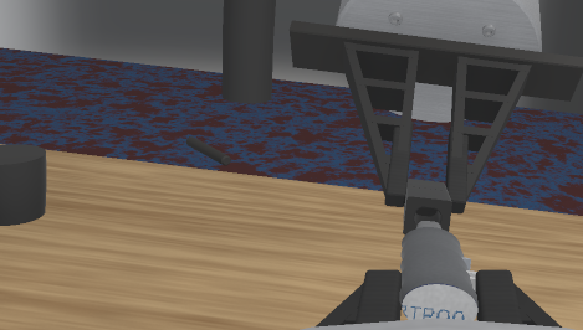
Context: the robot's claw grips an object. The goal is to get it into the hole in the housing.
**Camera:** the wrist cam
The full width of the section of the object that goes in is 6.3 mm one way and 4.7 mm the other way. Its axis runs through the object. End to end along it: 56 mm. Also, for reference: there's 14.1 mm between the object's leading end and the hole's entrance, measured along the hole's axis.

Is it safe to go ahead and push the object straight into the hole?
Yes. It's lined up and straight, so slide it straight in.

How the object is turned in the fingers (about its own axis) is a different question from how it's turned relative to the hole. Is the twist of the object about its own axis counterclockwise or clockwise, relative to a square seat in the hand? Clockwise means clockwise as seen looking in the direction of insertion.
Clockwise

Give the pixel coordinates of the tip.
(428, 229)

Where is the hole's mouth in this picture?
(427, 218)

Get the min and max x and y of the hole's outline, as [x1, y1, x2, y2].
[414, 207, 440, 228]

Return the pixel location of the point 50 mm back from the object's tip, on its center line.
(438, 295)

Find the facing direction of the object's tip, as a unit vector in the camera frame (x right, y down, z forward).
[-0.04, -0.11, 0.99]

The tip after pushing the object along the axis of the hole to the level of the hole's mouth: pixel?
(427, 218)

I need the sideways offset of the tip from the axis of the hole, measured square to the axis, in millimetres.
0 mm
